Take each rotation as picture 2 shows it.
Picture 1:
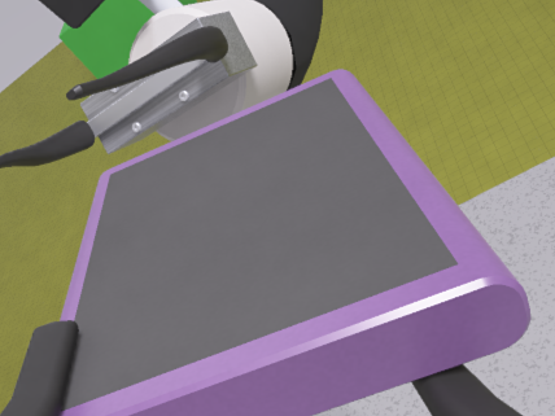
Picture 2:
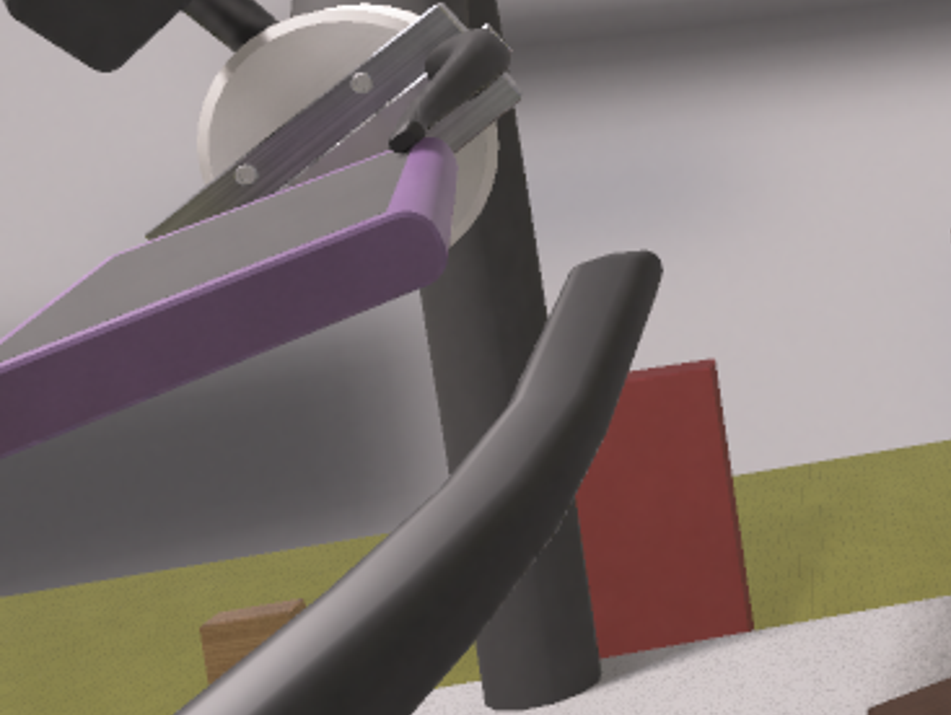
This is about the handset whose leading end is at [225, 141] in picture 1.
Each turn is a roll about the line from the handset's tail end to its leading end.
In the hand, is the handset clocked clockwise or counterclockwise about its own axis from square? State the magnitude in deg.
18 degrees clockwise
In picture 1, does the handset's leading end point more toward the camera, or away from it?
Away
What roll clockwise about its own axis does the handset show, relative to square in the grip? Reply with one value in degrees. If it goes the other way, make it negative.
18
